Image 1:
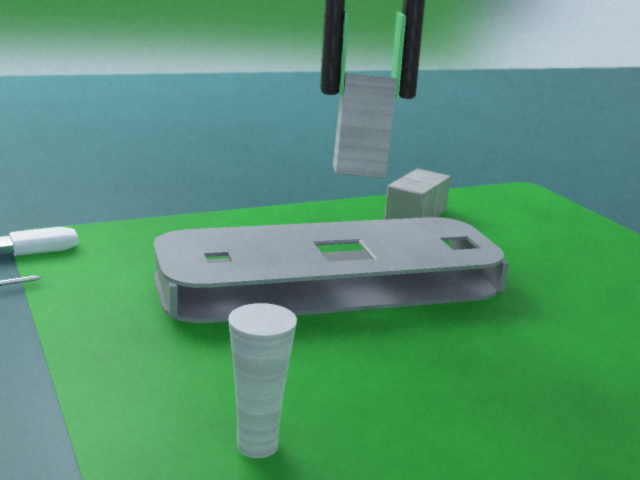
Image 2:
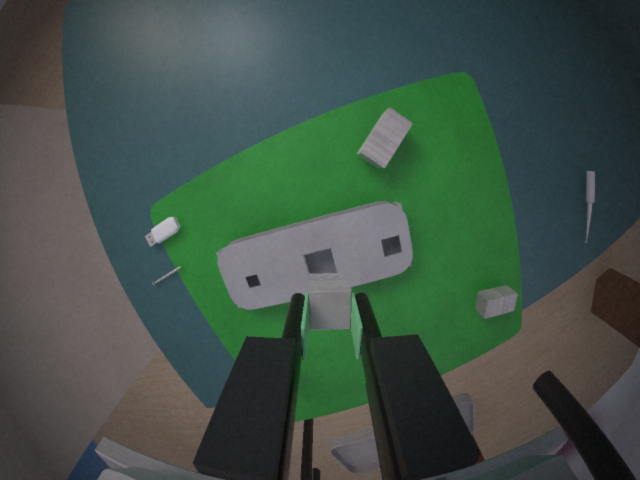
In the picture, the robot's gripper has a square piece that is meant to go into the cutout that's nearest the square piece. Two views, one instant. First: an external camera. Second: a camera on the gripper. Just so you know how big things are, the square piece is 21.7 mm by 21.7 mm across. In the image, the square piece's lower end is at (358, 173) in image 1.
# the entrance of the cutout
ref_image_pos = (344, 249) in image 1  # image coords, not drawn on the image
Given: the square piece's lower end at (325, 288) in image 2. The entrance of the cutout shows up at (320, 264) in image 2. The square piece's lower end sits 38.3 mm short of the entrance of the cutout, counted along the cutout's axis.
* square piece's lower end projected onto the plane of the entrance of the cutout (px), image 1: (351, 252)
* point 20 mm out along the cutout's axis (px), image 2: (320, 274)
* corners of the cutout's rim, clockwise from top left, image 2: (304, 255), (330, 248), (337, 273), (311, 280)

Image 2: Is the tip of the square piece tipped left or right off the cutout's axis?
left

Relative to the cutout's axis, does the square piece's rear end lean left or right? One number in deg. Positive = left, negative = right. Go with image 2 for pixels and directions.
-2
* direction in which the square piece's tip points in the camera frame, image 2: [-0.04, -0.08, 1.00]
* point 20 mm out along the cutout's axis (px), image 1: (347, 209)
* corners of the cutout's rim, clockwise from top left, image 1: (315, 242), (359, 239), (375, 257), (329, 260)

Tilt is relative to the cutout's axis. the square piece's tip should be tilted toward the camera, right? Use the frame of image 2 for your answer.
yes

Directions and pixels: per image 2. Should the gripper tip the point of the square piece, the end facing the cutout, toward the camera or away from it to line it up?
Toward the camera
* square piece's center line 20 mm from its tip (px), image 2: (327, 297)
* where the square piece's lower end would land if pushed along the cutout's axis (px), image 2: (324, 267)

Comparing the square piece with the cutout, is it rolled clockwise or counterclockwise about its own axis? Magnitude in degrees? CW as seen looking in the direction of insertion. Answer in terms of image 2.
15° clockwise

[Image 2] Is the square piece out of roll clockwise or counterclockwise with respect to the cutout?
clockwise

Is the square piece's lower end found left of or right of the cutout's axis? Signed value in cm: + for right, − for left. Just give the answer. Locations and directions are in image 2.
0.3

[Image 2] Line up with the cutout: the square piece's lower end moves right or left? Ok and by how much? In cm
0.3 cm left

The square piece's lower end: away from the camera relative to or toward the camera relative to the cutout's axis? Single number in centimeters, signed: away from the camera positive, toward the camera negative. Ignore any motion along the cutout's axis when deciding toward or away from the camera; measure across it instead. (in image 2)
0.3

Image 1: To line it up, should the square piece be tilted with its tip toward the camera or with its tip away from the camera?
Tilt it 11° with its tip away from the camera.

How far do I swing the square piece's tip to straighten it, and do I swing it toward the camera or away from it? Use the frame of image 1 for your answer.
11°, away from the camera
